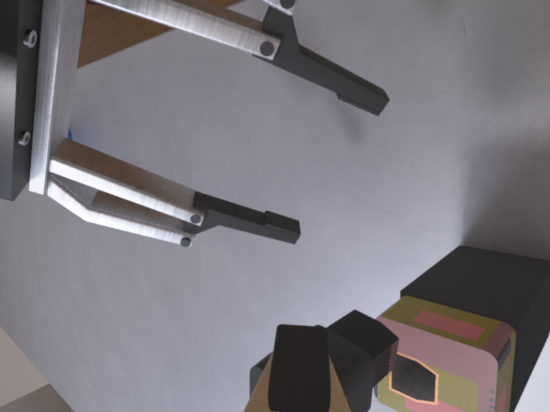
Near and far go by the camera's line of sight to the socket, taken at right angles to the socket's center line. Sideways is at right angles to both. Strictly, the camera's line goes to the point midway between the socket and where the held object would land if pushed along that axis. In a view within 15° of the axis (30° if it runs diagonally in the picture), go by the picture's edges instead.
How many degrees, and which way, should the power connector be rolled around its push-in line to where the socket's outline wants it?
7° counterclockwise.
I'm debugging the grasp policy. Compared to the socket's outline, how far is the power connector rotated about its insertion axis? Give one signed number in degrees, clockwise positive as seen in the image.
7°
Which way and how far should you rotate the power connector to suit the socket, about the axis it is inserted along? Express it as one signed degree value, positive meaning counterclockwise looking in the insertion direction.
+7°
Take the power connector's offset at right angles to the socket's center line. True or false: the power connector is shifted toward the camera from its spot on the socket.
True
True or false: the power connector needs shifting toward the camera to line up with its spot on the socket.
False
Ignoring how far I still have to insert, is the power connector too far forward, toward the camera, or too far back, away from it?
It's too far forward.
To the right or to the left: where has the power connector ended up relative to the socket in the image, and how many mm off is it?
To the left, 15.1 mm
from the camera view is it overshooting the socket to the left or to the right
to the left
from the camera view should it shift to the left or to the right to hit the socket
to the right
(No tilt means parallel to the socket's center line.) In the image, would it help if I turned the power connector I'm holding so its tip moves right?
No
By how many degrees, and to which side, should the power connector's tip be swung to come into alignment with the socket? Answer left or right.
2 degrees, left
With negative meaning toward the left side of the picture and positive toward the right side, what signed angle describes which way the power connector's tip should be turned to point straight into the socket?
-2°
